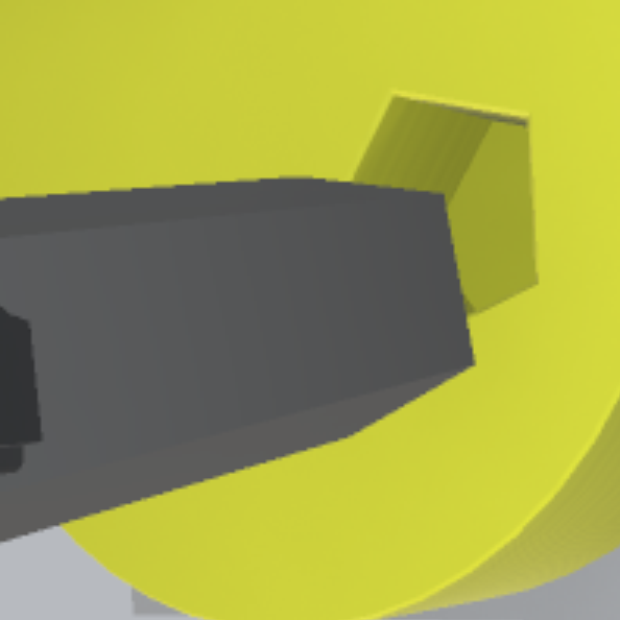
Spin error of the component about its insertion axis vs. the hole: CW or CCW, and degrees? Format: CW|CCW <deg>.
CCW 4

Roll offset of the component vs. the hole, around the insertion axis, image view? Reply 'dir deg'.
ccw 4

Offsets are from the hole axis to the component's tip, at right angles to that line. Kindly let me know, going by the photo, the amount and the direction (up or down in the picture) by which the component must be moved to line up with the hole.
Up, 9 mm

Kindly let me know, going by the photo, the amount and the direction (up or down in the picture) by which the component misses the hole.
Down, 9 mm

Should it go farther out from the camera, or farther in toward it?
Farther out from the camera, 2 mm.

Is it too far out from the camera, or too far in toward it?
Too far in toward the camera, 2 mm.

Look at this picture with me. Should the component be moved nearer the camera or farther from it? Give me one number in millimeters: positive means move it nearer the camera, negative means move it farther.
-2 mm

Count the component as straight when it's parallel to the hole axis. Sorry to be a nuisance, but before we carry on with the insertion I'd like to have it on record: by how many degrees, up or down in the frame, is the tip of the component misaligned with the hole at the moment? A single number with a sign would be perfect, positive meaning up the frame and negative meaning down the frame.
+8°

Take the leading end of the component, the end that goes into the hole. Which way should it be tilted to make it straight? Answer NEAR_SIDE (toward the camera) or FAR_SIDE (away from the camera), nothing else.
NEAR_SIDE
